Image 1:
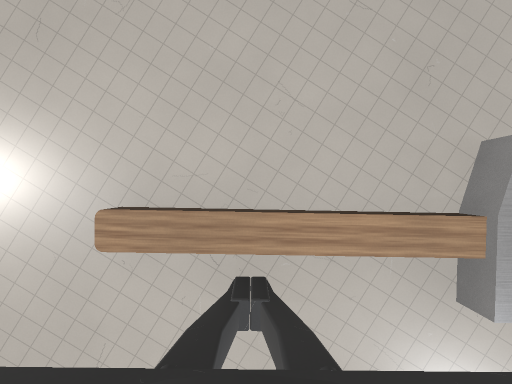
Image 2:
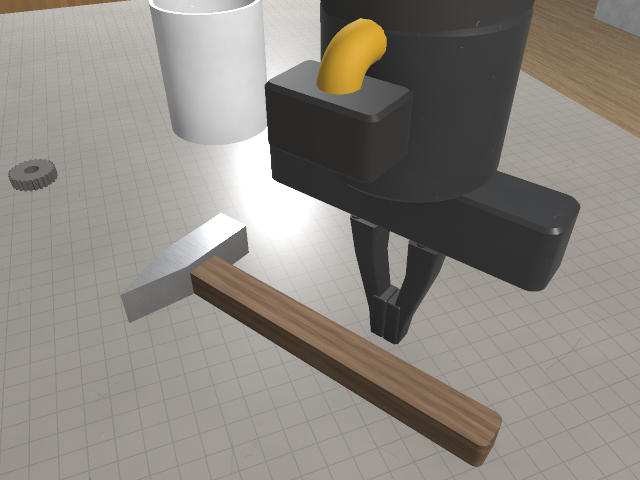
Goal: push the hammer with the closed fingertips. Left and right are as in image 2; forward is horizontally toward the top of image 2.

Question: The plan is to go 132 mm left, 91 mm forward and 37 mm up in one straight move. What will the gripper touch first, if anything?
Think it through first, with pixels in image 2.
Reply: Path of the gripper's tip: (388, 331) to (167, 181)
Height above the table: 6 mm to 43 mm
Nothing is in the way.
Answer: Nothing
